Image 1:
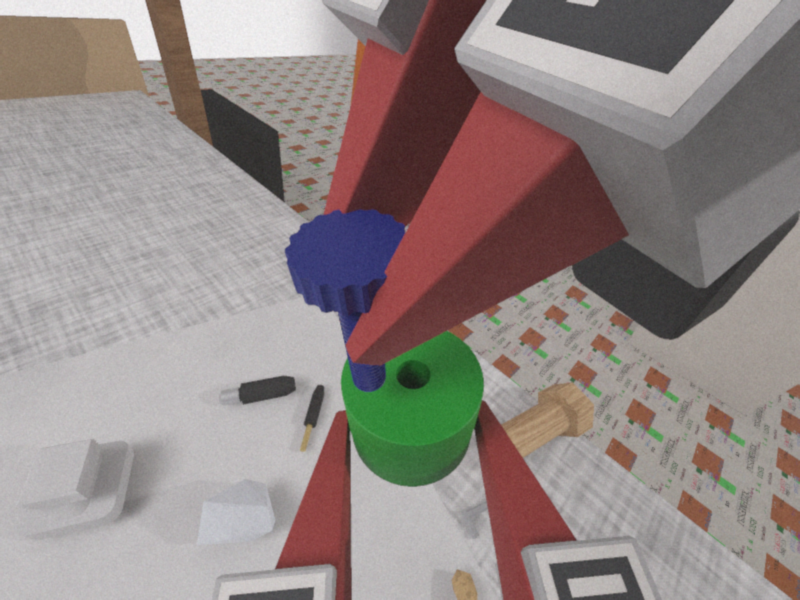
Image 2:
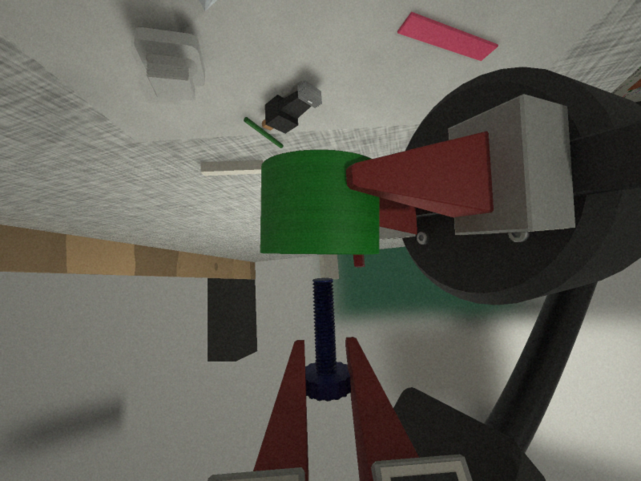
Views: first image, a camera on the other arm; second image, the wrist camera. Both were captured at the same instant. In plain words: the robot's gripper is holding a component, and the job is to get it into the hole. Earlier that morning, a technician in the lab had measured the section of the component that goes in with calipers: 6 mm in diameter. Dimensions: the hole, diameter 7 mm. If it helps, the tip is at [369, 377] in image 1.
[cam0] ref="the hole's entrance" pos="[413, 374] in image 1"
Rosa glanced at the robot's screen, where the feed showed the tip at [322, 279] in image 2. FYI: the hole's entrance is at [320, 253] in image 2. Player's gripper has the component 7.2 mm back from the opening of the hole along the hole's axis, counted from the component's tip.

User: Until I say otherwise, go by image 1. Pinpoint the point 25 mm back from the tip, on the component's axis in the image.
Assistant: [353, 273]
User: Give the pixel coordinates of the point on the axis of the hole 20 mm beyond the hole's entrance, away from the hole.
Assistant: [414, 303]
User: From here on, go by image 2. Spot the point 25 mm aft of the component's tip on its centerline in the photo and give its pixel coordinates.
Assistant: [326, 369]
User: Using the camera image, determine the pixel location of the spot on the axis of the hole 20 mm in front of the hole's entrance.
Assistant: [319, 336]
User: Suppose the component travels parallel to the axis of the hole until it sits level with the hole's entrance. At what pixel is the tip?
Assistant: [322, 253]
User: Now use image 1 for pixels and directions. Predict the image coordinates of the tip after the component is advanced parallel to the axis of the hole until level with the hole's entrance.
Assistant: [372, 398]
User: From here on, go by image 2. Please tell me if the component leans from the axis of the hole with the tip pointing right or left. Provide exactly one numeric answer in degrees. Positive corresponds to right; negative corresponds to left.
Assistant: -3
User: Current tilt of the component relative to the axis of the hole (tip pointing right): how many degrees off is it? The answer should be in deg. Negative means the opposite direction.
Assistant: -3
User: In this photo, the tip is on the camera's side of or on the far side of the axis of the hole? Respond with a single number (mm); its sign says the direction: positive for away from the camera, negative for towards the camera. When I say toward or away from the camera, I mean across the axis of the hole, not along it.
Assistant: 9.6
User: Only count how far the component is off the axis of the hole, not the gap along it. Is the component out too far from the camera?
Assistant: Yes
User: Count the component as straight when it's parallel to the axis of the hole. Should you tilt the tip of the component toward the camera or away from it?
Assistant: away
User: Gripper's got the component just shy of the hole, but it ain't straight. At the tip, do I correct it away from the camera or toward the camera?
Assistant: Away
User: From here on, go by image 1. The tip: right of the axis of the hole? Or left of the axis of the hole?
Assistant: left
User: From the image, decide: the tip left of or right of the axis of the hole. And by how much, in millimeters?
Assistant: left, 8.2 mm
